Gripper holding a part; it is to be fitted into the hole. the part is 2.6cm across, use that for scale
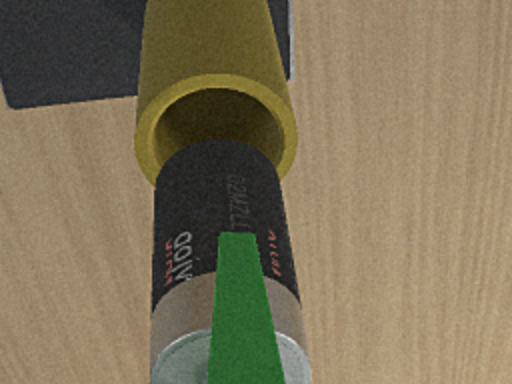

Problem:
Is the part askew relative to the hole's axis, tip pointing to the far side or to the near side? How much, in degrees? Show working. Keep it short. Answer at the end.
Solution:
Tip at (217, 190)
10 mm back along its center line: (219, 221)
If it were straight, that would be at (219, 221)
The difference has a component of 0.3 px to the near side
At about 3.89 px/mm, that's 0.3 / 3.89 = 0.1 mm
Its rear end leans asin(0.1 / 10) = 1° that way, so its tip points to the far side
So: far side, 1°

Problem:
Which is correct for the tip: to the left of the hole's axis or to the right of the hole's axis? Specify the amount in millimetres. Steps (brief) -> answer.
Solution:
Tip at (217, 190), hole at (216, 145)
Gap along the axis ≈ 16.6 mm
Pushed straight in, it lands at (214, 145)
Its miss has a component of 1.9 px left
Scale that way ≈ 4.48 px/mm
Offset = 1.9 / 4.48 = 0.4 mm
So: left, 0.4 mm
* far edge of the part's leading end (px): (221, 237)
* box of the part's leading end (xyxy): [154, 137, 279, 237]
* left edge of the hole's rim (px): (152, 150)
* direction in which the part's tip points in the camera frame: [-0.04, -0.69, 0.72]
